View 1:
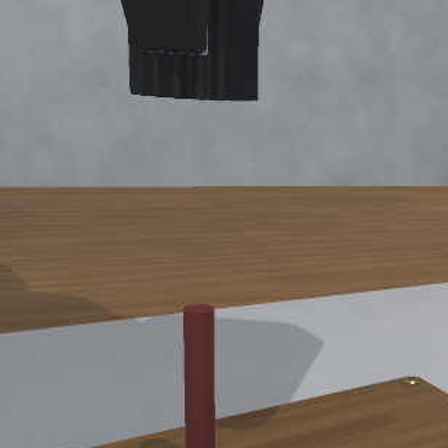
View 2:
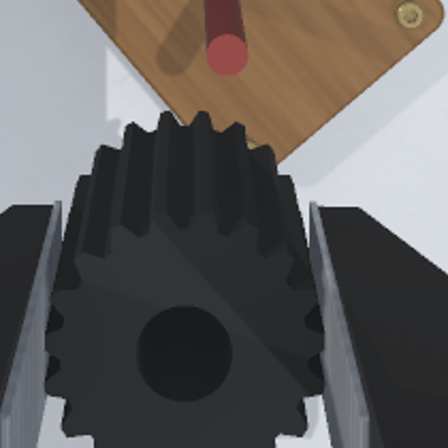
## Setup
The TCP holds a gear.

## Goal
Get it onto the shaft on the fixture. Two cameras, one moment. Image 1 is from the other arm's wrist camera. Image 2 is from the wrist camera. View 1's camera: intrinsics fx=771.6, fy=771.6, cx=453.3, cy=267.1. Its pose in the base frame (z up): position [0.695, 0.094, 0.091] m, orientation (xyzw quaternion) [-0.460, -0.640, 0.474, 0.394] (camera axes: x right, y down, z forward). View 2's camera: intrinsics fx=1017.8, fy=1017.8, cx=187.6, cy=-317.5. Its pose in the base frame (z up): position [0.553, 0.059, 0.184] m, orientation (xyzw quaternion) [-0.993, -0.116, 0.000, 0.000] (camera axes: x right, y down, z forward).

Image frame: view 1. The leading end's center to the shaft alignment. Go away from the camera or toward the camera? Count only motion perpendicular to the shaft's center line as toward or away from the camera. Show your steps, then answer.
View 1: leading end at (195, 96), shaft at (198, 308)
View 2: leading end at (185, 226), shaft at (227, 55)
Let g be the gap along the axis, d the offset away from view 1's camera, and s the offset to the right in view 1
s ≈ -0.1 mm
In view 1 it looks 39.9 mm out along the axis: 0.95 g + 0.3 d = 39.9
In view 2 it looks -5.9 mm across the axis (right is positive): -0.97 d - 0.25 s = -5.9
Solving: g = 40.1 mm, d = 6.1 mm
Answer: toward
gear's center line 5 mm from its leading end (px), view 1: (195, 69)
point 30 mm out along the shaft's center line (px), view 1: (196, 153)
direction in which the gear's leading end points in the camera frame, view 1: [-0.07, 0.97, 0.24]
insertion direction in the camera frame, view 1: [-0.07, 0.97, 0.24]
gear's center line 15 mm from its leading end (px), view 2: (184, 322)
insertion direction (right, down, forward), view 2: [0.00, 0.00, 1.00]
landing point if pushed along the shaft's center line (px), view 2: (186, 71)
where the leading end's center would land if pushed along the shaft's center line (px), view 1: (198, 299)
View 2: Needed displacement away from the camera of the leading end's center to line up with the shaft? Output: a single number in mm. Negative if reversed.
-1.9
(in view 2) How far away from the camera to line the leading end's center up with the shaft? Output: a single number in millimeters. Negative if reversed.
-1.9
